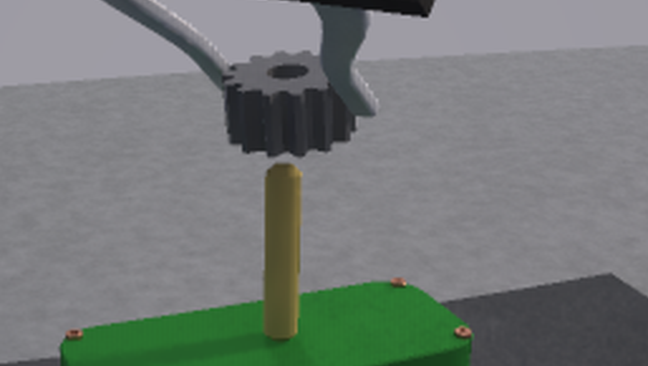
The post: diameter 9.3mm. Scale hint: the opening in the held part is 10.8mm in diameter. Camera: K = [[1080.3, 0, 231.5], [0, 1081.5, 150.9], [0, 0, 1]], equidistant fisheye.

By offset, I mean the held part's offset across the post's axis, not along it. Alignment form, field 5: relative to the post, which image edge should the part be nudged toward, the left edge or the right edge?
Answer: Left edge
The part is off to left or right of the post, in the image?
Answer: Right
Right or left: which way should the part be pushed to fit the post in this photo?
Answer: It should be pushed to the left.
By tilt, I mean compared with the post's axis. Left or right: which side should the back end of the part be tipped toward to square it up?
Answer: Right
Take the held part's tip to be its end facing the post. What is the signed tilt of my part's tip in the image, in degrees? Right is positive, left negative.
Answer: 4.3°
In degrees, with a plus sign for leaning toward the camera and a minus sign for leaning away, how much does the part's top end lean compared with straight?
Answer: +6.6°
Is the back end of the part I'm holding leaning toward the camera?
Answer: Yes.
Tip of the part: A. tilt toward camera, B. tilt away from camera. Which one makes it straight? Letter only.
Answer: A
